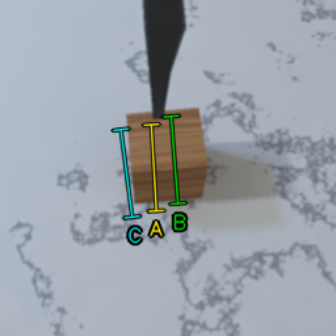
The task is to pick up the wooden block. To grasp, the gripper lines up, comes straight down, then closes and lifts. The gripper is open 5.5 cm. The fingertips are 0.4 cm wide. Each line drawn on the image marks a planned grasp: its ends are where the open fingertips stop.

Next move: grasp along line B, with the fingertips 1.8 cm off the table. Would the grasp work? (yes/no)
yes
